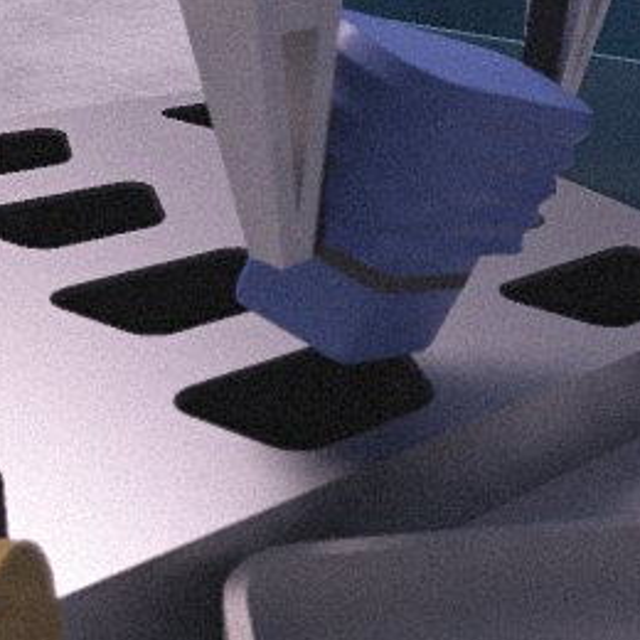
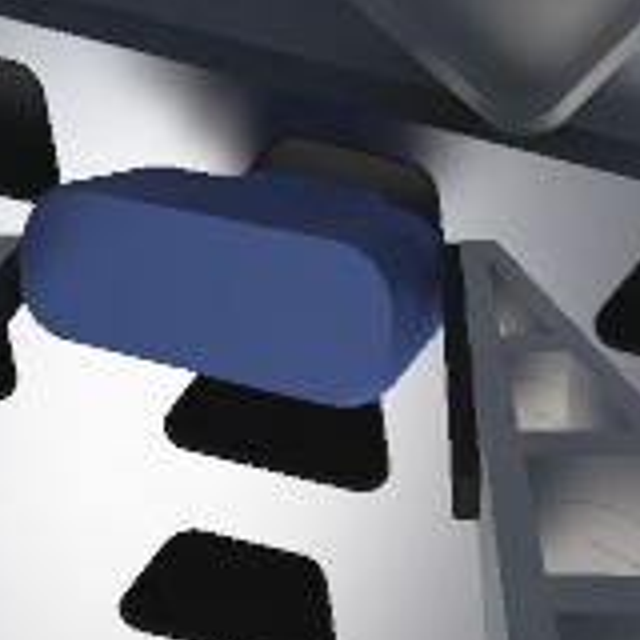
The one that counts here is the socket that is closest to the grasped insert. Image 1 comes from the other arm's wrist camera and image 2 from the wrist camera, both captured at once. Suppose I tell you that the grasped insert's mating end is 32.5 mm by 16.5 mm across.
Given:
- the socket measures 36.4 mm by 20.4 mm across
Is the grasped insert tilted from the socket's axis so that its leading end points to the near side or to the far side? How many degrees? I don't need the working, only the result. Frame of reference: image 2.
Far side, 13 degrees
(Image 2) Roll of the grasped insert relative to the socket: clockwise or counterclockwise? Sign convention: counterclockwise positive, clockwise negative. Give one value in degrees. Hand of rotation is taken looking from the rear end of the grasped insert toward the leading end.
9
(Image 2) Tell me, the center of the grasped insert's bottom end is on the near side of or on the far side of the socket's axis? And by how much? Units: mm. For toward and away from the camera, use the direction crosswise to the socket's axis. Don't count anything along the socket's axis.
Near side, 0.4 mm
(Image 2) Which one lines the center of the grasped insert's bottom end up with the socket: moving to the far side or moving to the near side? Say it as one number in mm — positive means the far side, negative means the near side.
0.4
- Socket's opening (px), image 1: [322, 390]
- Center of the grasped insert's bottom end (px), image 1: [347, 323]
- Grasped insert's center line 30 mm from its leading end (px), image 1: [450, 120]
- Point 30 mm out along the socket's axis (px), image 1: [334, 181]
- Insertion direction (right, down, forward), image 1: [-0.08, 0.82, 0.56]
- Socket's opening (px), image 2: [339, 213]
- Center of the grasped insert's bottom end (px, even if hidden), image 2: [312, 234]
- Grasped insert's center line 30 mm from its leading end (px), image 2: [223, 278]
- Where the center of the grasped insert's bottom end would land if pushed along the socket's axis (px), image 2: [318, 207]
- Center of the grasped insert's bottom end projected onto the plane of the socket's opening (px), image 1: [343, 384]
